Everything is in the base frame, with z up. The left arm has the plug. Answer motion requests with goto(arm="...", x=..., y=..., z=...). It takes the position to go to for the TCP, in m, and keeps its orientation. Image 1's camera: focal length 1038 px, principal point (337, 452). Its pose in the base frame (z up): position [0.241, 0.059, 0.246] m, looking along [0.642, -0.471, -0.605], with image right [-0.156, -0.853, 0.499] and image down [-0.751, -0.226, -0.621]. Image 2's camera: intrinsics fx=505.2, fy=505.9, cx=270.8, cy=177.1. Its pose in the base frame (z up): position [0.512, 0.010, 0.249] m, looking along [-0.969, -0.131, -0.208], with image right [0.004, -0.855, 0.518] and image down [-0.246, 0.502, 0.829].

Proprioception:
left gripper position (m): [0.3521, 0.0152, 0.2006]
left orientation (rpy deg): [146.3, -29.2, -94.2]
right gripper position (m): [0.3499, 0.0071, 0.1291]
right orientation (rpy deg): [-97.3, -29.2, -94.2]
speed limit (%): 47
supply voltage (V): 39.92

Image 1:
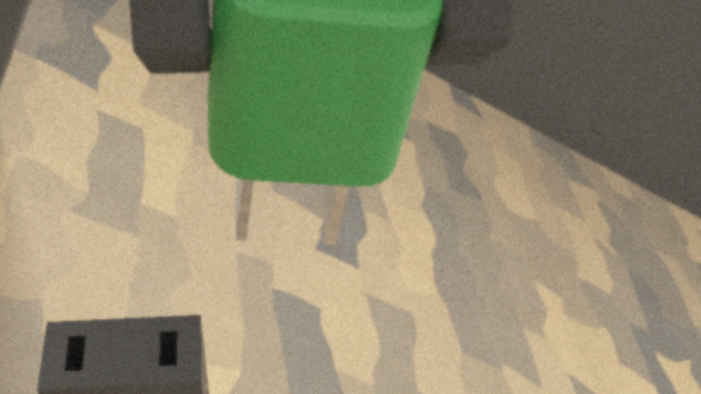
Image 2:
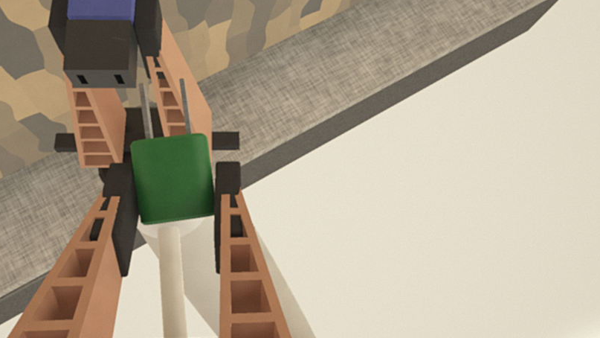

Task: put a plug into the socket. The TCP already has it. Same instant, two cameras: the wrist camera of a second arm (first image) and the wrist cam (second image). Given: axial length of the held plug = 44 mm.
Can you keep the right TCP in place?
goto(arm="right", x=0.3499, y=0.0071, z=0.1291)
